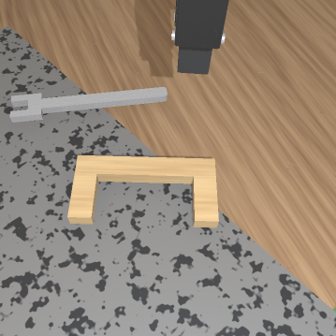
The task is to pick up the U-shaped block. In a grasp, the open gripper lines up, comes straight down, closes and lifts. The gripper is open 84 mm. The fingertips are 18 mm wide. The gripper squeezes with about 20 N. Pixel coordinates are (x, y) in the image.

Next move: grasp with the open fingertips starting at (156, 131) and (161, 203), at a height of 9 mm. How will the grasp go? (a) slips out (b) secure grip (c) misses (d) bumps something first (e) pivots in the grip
b
